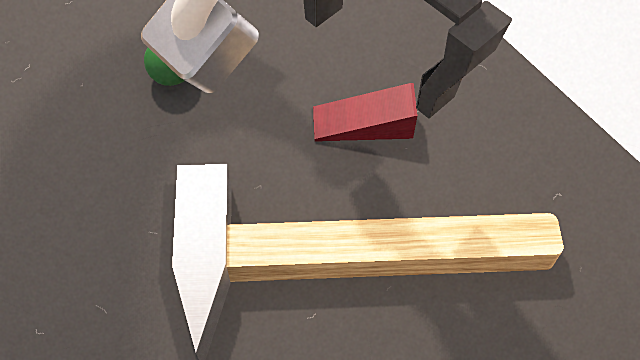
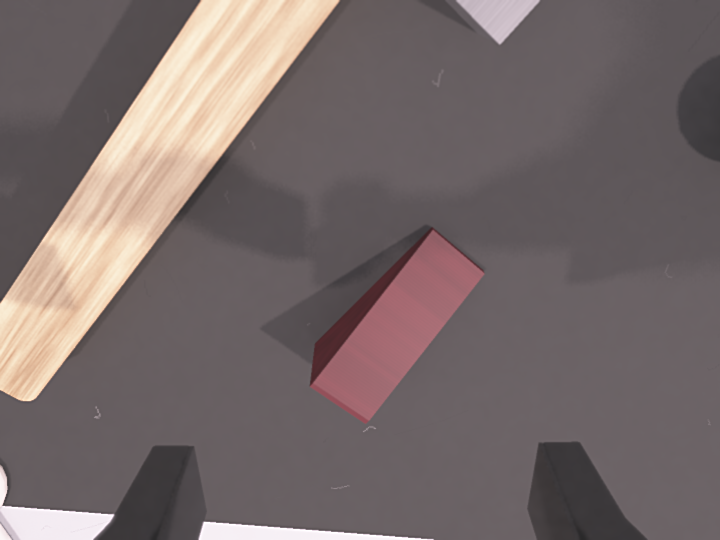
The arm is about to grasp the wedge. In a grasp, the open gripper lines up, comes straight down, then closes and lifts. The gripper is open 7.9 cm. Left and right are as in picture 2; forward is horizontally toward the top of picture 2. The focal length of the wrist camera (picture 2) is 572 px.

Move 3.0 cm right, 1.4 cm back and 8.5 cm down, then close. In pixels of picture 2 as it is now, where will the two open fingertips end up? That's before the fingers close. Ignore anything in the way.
(338, 331) and (546, 329)

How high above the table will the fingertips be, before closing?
0.4 cm

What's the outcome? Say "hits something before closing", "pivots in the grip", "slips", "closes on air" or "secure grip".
hits something before closing
